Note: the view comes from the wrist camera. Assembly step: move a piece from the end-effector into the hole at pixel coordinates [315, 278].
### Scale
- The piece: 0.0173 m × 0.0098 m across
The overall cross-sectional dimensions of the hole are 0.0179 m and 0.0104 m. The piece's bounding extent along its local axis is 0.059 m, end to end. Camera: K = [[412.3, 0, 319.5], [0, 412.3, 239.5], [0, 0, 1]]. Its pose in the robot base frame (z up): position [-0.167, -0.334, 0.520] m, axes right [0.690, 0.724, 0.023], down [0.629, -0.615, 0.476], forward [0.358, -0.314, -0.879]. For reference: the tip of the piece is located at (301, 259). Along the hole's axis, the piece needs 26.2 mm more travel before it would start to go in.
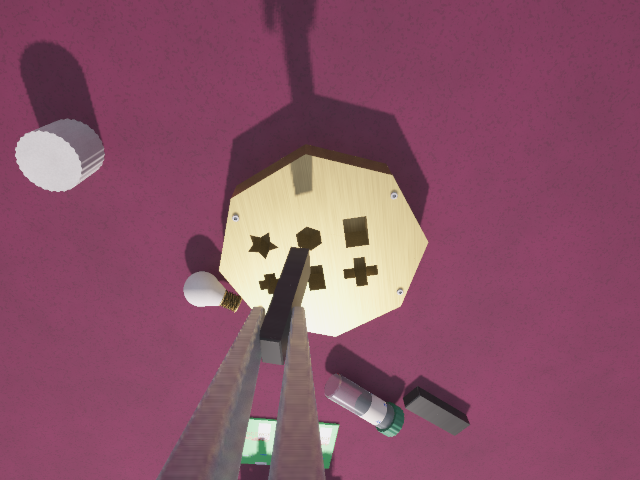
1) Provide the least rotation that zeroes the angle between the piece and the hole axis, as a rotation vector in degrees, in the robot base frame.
[-17, 0, 0]
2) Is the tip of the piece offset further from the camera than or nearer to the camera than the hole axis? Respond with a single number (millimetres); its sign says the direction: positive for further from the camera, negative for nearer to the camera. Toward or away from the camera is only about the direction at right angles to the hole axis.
-29.3
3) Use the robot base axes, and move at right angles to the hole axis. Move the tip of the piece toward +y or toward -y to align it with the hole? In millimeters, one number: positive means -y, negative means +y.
14.4
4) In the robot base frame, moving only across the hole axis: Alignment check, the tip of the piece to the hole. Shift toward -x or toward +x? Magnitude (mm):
+x, 26.8 mm
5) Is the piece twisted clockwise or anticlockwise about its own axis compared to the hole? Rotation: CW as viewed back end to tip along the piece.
clockwise
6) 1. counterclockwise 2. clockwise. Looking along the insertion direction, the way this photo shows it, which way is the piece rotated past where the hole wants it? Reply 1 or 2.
2
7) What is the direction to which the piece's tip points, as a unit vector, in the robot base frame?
[0.00, 0.29, -0.96]
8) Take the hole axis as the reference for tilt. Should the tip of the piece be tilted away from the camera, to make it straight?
Yes
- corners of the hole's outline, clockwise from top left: (305, 266), (322, 264), (326, 288), (309, 290)
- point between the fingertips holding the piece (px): (279, 319)
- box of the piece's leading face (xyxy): [292, 246, 309, 271]
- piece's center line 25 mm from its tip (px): (289, 294)
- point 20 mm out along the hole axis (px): (316, 297)
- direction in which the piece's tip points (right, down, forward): [0.18, -0.63, 0.75]
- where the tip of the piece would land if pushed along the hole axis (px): (301, 236)
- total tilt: 17 deg
